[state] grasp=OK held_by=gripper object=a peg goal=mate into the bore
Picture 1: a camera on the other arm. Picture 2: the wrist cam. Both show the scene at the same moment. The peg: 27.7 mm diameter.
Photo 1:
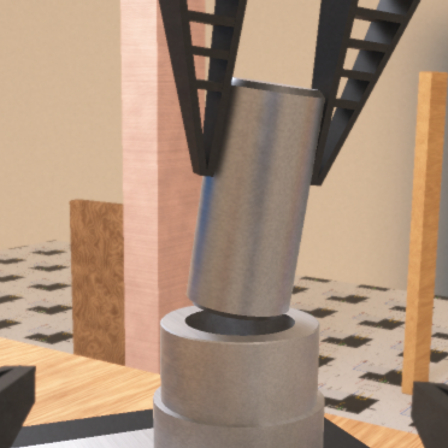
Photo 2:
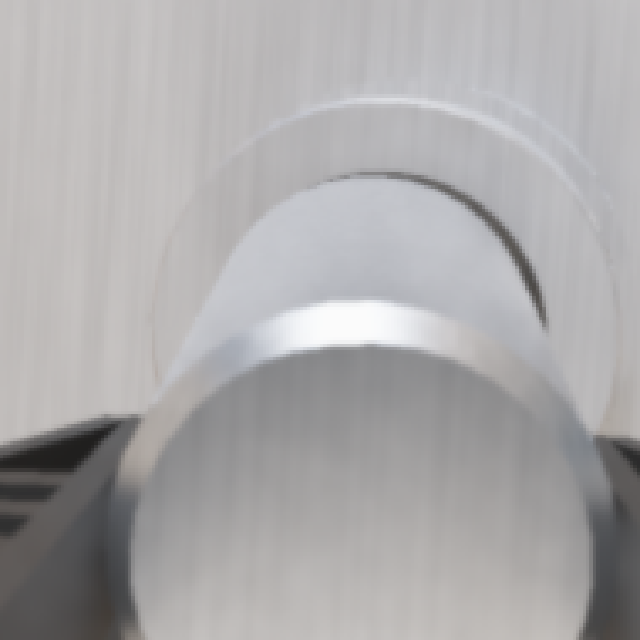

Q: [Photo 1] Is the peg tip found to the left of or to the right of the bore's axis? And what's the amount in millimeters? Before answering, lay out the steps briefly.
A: Leading end at (236, 306), bore at (240, 320)
Gap along the axis ≈ 3.8 mm
Pushed straight in, it lands at (236, 320)
Its miss has a component of 3.3 px to the left
Scale that way ≈ 3.74 px/mm
Offset = 3.3 / 3.74 = 0.9 mm
=> Left, 0.9 mm

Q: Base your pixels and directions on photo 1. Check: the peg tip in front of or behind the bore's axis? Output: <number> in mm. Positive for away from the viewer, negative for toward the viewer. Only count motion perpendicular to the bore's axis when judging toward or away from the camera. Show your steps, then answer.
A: Leading end at (236, 306), bore at (240, 320)
Gap along the axis ≈ 3.8 mm
Pushed straight in, it lands at (236, 320)
Its miss has a component of 0.4 px away from the viewer
Scale that way ≈ 0.95 px/mm
Offset = 0.4 / 0.95 = 0.4 mm
=> 0.4

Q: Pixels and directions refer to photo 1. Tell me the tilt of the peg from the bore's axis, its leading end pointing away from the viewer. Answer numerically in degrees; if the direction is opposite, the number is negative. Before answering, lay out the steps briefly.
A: If it were straight, the peg would be seen about 76° from end-on
It's seen about 75° from end-on
Its back end leans 76 - 75 = 1° toward the viewer, so its leading end points away from the viewer
=> 1

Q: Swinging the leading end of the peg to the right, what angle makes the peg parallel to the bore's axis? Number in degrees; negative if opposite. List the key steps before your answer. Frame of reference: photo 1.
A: Leading end at (236, 306)
50 mm back along its center line: (266, 118)
If it were straight, that would be at (239, 115)
The difference has a component of 26.4 px to the right
At about 3.94 px/mm, that's 26.4 / 3.94 = 6.7 mm
Its back end leans asin(6.7 / 50) = 8° that way, so its leading end points to the left
=> 8
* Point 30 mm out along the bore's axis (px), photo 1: (241, 209)
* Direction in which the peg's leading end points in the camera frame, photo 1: [-0.15, 0.96, 0.24]
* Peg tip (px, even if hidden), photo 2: (370, 332)
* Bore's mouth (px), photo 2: (382, 336)
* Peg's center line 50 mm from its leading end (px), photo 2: (363, 513)
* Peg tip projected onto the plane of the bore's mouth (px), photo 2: (375, 327)
